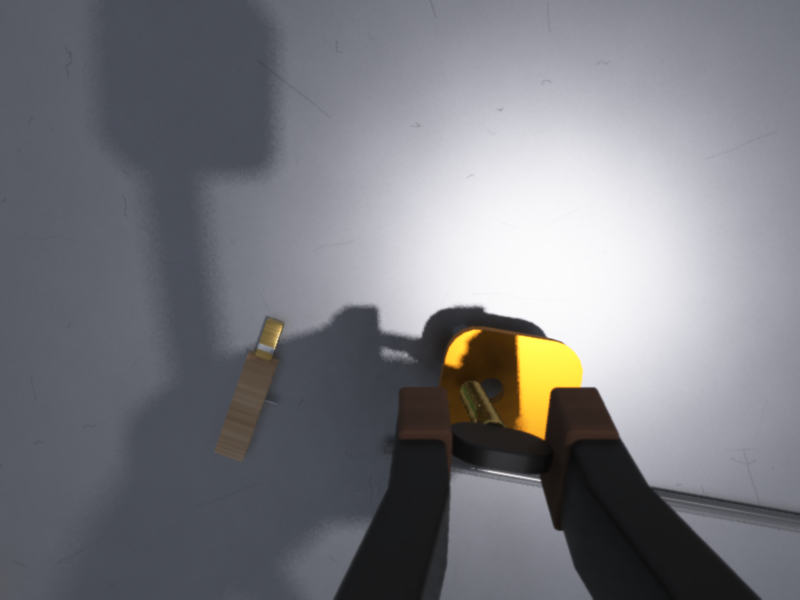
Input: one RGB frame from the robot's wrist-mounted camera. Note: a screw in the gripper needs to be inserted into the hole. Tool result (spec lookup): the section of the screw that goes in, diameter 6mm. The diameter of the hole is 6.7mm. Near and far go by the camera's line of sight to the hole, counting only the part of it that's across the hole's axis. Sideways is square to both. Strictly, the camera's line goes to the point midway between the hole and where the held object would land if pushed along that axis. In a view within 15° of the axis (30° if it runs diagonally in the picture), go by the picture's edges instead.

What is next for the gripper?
Move the screw 0.0044 m to the right and 0.0031 m further from the camera. Then slide it straight in.

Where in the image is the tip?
(471, 392)

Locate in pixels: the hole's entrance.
(491, 391)

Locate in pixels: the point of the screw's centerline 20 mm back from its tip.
(485, 419)

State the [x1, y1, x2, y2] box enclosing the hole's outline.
[477, 377, 504, 404]

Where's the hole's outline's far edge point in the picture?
(496, 402)

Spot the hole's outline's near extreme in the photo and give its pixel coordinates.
(485, 379)

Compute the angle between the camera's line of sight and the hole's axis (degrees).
19

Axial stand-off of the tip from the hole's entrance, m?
0.0038 m

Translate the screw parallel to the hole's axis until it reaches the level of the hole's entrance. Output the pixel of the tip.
(469, 387)
